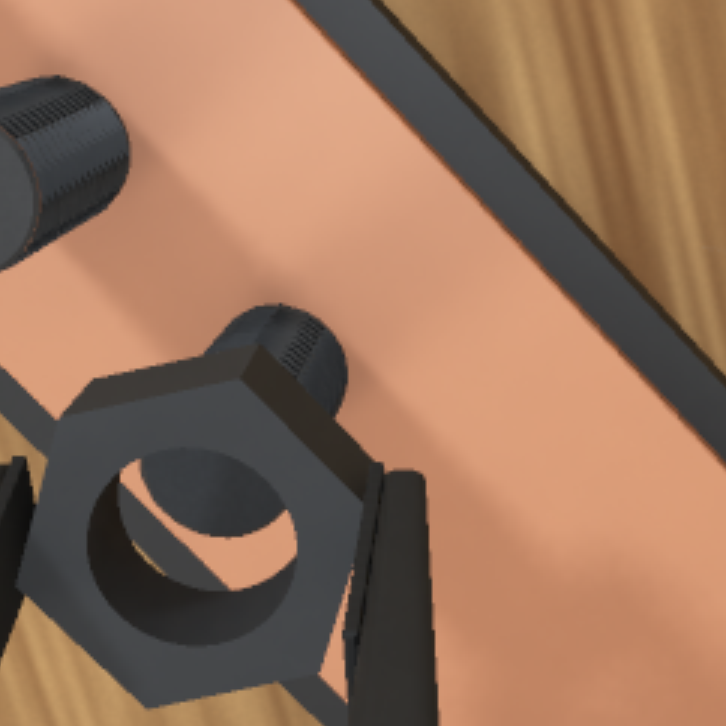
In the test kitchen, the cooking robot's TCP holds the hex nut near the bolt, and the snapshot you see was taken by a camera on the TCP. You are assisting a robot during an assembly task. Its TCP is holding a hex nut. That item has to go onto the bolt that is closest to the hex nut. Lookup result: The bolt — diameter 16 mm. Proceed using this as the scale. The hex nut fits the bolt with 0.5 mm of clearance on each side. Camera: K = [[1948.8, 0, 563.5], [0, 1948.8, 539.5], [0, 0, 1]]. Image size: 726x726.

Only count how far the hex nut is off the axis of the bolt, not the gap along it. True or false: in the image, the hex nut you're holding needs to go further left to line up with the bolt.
True
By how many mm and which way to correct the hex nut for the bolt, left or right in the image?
2.0 mm left
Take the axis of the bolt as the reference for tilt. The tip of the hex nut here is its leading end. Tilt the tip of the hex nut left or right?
Right
